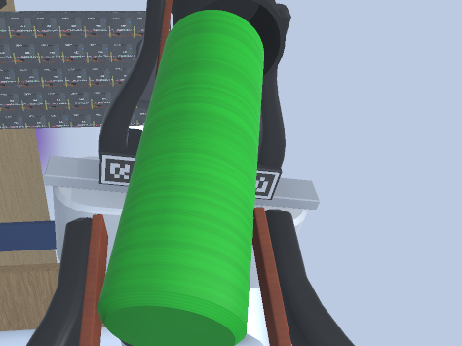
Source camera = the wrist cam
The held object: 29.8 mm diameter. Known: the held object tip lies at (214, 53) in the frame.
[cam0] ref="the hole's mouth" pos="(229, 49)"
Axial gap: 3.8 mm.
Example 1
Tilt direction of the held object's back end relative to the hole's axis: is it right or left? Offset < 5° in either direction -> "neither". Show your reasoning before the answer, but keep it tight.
Tip at (214, 53)
50 mm back along its center line: (193, 181)
If it were straight, that would be at (231, 170)
The difference has a component of 40.1 px left
At about 4.23 px/mm, that's 40.1 / 4.23 = 9.5 mm
Its back end leans asin(9.5 / 50) = 11° that way, so its tip points right
So: Left

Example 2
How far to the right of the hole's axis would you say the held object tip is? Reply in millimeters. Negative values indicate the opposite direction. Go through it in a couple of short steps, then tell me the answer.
Tip at (214, 53), hole at (229, 49)
Gap along the axis ≈ 3.8 mm
Pushed straight in, it lands at (212, 46)
Its miss has a component of 16.0 px left
Scale that way ≈ 3.32 px/mm
Offset = 16.0 / 3.32 = 4.8 mm
So: -4.8

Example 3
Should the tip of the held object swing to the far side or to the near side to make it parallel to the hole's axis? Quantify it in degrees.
Far side, 3°

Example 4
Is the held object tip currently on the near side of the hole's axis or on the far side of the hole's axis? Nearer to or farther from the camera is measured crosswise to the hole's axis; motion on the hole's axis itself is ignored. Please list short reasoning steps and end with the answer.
Tip at (214, 53), hole at (229, 49)
Gap along the axis ≈ 3.8 mm
Pushed straight in, it lands at (212, 46)
Its miss has a component of 6.2 px to the near side
Scale that way ≈ 3.01 px/mm
Offset = 6.2 / 3.01 = 2.1 mm
So: Near side
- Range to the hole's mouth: 15.2 cm
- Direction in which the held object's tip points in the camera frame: [0.14, -0.83, 0.54]
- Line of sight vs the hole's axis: 31°
